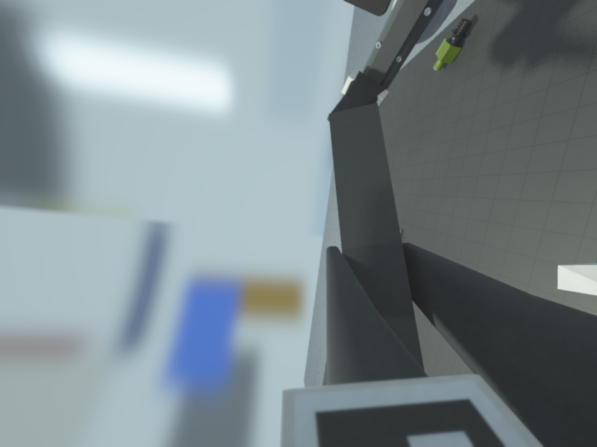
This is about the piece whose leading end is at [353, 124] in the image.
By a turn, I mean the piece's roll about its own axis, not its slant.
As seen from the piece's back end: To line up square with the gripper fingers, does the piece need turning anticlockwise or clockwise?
Clockwise

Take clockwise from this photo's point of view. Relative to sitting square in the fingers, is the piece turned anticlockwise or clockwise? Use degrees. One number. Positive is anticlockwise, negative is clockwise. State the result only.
17

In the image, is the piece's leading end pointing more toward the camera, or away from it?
Away
